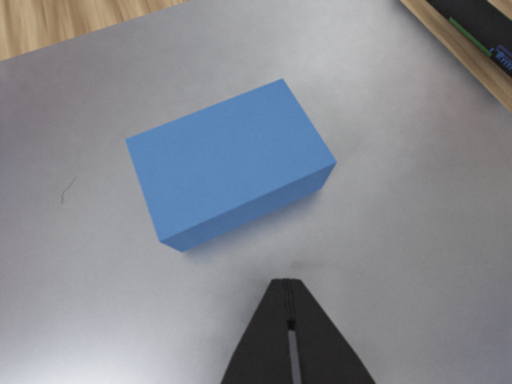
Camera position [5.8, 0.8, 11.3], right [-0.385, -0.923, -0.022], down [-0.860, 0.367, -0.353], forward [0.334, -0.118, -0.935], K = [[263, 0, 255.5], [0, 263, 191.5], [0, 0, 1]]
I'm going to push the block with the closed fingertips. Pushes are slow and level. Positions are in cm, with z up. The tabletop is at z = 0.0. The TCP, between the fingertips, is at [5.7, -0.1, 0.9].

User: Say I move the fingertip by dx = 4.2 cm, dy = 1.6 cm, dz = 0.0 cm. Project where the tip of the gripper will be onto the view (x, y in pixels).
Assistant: [208, 201]

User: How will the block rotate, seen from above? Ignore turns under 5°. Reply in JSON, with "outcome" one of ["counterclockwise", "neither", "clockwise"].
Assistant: {"outcome": "clockwise"}

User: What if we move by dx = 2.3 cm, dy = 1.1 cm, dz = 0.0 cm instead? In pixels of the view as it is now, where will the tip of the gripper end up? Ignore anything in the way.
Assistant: [235, 236]
